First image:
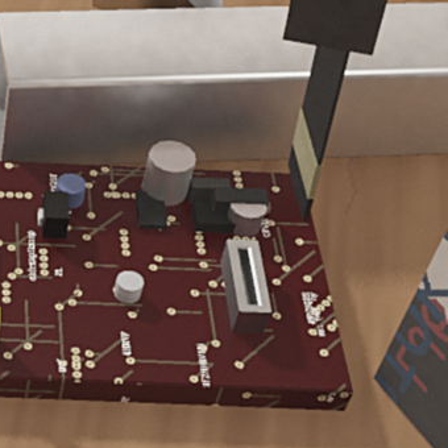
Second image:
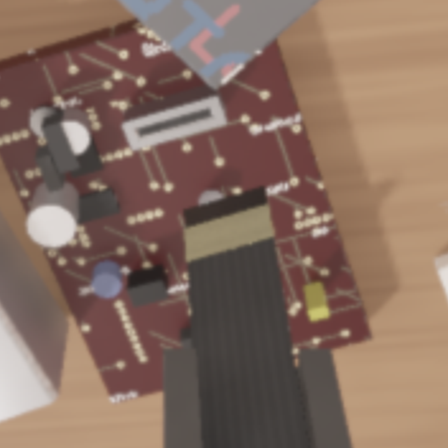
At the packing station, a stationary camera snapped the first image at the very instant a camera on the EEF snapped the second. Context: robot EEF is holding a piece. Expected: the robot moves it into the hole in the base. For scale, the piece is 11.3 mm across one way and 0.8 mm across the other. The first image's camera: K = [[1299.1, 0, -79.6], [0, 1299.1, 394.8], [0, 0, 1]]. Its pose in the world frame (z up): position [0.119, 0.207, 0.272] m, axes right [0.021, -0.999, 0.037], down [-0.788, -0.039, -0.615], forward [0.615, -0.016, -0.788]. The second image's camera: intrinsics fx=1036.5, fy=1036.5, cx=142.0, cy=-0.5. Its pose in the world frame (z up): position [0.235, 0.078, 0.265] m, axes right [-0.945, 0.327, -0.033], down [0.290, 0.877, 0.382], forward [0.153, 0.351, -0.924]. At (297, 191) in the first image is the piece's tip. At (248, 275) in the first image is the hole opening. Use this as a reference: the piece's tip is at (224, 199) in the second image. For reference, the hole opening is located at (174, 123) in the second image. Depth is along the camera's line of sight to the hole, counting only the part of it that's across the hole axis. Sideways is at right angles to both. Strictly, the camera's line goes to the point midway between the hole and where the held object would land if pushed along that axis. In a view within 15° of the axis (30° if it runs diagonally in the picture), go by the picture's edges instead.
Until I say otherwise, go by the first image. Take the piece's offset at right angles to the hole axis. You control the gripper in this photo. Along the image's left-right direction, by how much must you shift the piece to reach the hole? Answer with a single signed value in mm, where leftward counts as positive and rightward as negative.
+2.7 mm
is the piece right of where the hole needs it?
yes
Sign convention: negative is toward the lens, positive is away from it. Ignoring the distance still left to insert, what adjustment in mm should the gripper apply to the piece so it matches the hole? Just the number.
6.6
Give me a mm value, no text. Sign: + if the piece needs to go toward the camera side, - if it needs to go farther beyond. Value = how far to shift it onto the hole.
-6.6
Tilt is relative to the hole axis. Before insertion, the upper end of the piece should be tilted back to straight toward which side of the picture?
Right
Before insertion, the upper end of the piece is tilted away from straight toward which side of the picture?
Left
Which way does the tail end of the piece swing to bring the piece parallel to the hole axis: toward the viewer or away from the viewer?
away
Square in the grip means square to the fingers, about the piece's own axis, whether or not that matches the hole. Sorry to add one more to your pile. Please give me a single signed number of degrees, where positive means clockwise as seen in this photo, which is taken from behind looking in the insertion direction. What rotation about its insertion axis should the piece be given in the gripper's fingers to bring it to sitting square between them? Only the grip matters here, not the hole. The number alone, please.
21
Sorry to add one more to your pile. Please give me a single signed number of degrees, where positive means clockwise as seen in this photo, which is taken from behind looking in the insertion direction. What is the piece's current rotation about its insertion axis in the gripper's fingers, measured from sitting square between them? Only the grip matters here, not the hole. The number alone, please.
-21
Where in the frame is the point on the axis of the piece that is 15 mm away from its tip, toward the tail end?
(318, 106)
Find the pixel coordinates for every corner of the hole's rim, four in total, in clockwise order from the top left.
(238, 247), (248, 247), (259, 303), (248, 303)
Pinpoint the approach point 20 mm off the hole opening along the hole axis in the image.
(281, 180)
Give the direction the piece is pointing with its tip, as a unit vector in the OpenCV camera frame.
[0.05, 0.61, 0.79]
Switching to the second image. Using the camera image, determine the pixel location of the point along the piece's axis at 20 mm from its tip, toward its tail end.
(236, 308)
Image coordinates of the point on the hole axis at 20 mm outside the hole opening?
(173, 195)
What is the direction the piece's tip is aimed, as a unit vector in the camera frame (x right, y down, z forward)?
[0.00, -0.46, 0.89]
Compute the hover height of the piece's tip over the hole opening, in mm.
24.4
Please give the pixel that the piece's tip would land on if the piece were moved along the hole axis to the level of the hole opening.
(218, 110)
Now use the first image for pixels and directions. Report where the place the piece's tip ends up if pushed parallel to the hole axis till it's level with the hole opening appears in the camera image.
(255, 309)
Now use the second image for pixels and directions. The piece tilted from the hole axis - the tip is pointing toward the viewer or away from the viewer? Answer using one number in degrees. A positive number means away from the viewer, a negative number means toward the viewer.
-5
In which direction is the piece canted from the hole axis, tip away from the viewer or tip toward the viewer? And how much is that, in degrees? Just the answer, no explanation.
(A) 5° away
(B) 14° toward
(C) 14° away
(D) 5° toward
D
